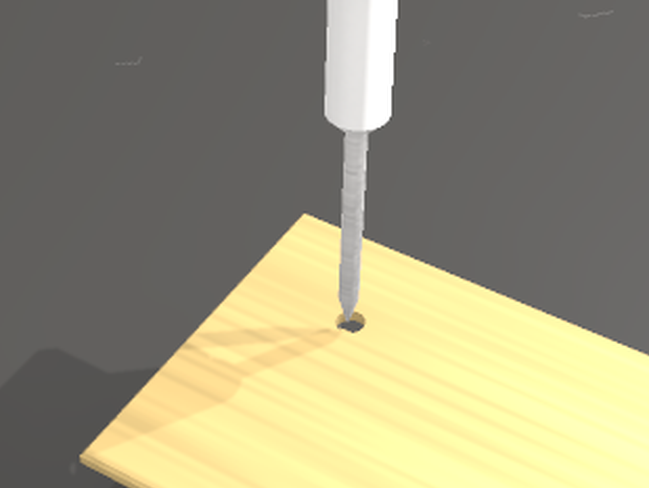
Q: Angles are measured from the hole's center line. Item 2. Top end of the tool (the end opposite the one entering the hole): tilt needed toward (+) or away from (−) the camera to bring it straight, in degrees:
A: 6°
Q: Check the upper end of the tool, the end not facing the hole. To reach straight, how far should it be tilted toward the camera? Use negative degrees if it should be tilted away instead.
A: 6°
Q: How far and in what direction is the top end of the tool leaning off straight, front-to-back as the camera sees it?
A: 6° away from the camera
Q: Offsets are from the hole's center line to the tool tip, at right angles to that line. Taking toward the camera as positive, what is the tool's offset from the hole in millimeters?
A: 0.9 mm
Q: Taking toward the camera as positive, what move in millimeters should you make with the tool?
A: -0.9 mm
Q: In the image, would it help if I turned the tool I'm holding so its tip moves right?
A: Yes
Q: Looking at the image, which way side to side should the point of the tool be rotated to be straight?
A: Right
